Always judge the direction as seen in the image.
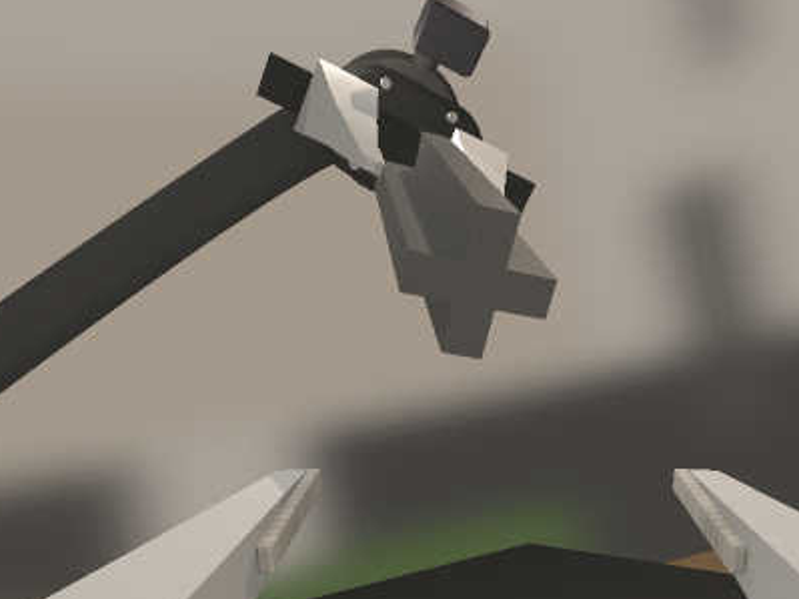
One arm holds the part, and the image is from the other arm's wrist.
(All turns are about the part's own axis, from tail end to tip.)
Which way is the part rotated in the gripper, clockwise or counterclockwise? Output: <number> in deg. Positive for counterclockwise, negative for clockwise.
12
